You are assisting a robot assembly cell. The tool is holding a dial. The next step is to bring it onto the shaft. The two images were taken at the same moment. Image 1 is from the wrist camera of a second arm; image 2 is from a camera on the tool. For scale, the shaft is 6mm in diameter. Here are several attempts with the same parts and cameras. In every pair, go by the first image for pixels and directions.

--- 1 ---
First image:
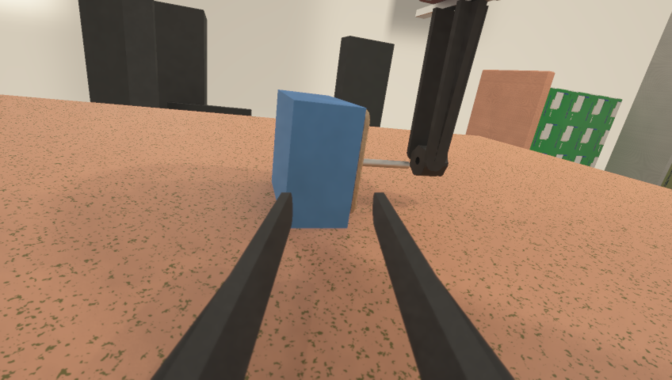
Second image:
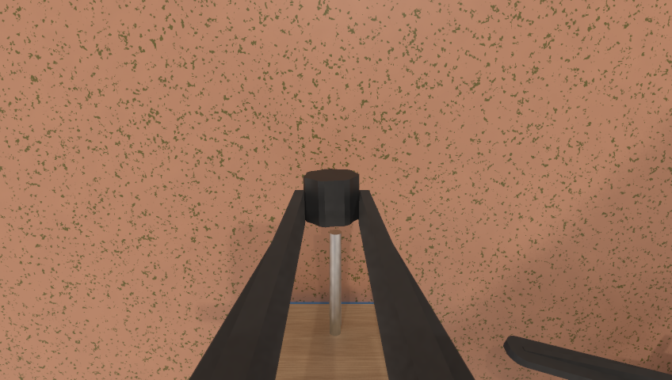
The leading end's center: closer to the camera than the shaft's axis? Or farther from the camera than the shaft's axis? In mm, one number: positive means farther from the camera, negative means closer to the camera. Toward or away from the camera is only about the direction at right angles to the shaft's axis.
0.7

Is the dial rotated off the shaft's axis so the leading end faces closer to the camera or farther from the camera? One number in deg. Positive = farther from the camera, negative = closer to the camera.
-1.4

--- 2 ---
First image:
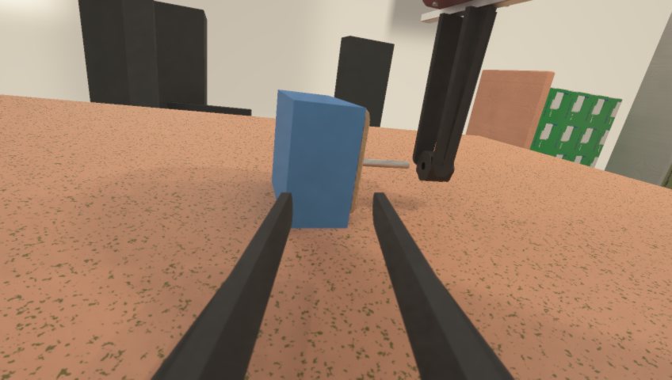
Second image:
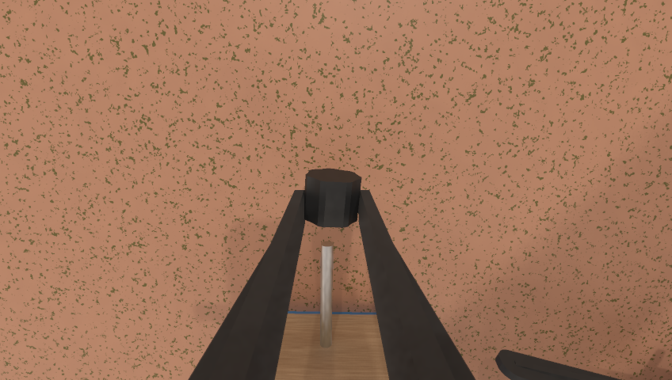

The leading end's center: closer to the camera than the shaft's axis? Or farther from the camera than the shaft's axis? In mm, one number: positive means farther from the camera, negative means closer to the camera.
-1.2

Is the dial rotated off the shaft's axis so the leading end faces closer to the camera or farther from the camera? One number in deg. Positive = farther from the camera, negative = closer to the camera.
3.4
